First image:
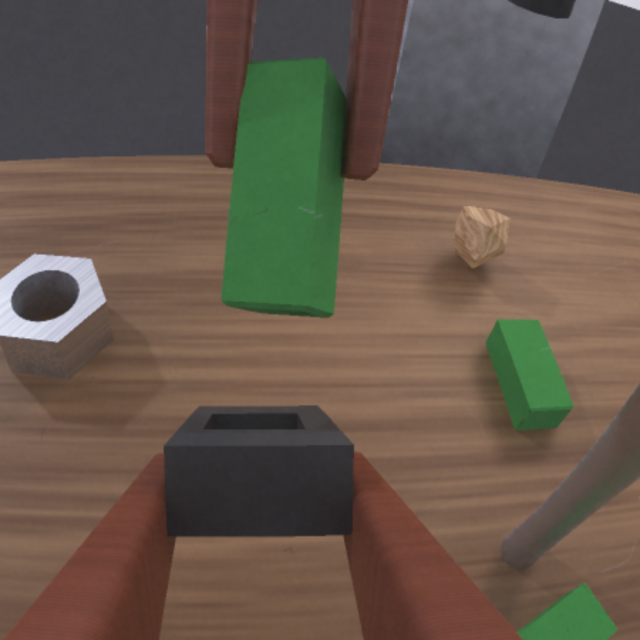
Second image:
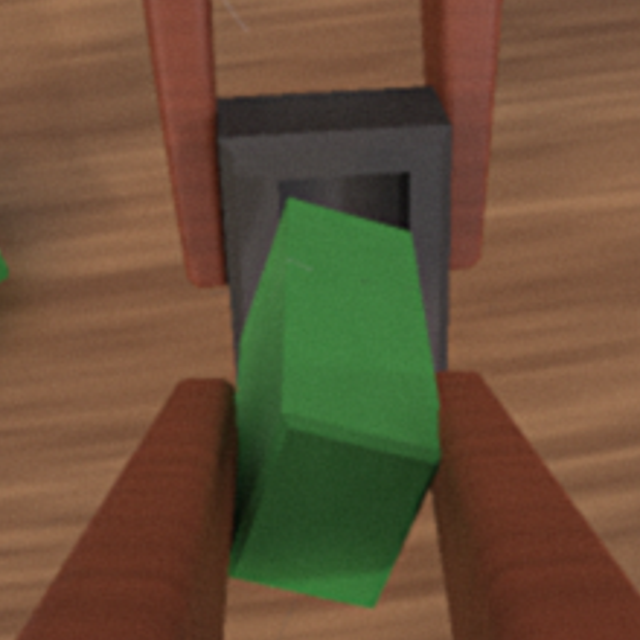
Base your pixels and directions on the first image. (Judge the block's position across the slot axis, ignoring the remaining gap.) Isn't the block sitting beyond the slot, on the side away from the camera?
No

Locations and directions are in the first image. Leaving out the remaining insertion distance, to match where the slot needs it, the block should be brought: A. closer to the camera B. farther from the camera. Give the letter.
B

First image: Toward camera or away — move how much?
6 mm away from the camera.

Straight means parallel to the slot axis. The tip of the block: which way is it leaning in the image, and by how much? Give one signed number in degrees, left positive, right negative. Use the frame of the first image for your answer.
5°

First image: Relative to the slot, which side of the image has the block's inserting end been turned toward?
Left

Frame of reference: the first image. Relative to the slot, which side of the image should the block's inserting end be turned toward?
Right

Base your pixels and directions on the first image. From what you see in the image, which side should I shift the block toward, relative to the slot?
The left

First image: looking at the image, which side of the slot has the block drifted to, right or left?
right
